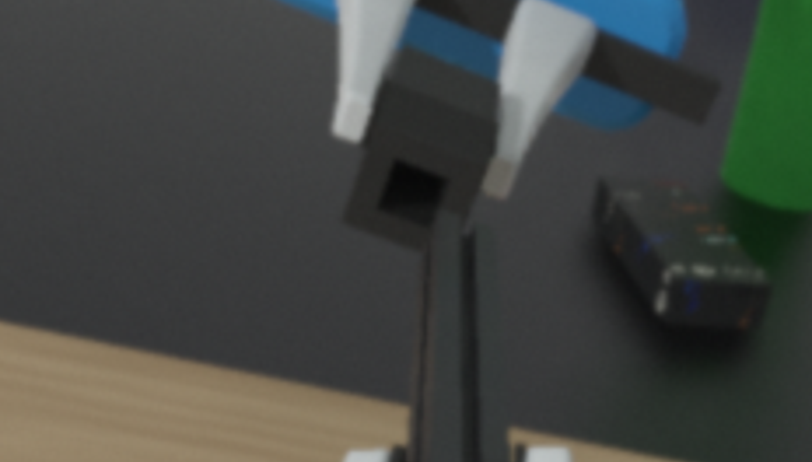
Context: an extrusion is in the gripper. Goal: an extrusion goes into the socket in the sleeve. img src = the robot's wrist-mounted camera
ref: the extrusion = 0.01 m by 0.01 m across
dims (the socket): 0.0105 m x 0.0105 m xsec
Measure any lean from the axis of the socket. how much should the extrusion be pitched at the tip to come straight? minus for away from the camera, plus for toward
+6°
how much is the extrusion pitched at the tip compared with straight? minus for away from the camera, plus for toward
-6°
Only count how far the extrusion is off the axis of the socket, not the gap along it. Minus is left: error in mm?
9.3 mm
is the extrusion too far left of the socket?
no
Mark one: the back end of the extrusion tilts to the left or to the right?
right
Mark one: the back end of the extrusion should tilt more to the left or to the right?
left
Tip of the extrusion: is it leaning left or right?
Left.
